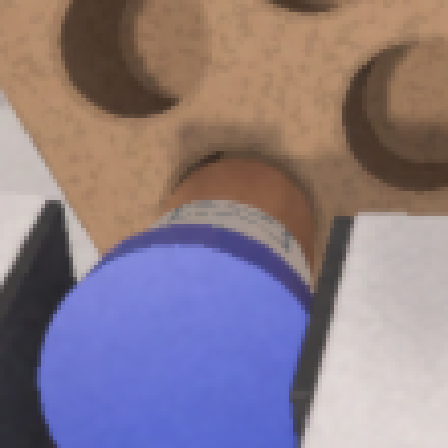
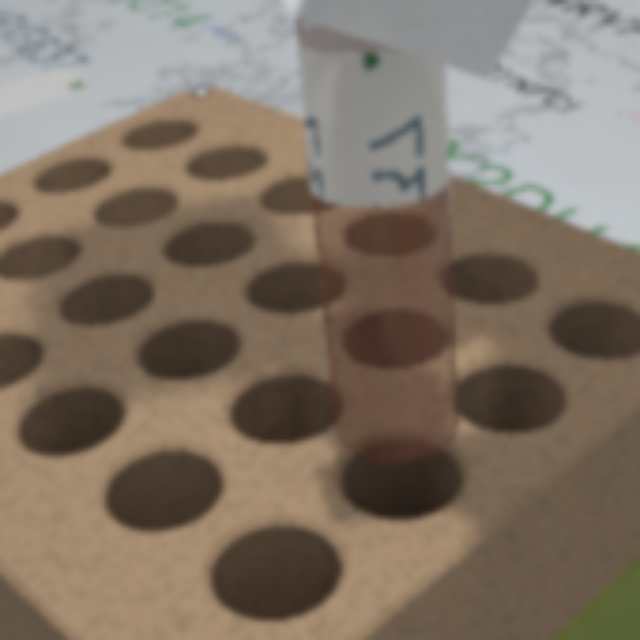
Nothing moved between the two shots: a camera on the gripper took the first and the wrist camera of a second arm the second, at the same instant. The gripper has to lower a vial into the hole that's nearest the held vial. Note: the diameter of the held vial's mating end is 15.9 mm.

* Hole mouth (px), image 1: (239, 223)
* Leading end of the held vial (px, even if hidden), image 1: (239, 232)
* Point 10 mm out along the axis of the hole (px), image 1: (225, 237)
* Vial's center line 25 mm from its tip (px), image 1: (225, 271)
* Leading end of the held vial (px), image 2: (397, 431)
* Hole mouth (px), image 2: (401, 472)
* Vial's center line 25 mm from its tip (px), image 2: (385, 258)
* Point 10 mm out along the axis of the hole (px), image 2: (398, 414)
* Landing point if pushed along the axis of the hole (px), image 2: (399, 468)
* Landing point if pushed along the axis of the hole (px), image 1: (248, 224)
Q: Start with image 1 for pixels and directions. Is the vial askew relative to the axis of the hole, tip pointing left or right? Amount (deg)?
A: 6 deg left
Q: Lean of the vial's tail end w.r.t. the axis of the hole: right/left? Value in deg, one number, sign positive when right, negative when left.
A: 6
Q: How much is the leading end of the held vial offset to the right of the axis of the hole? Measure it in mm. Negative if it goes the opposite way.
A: 0.9
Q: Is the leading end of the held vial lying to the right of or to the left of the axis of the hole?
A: Right
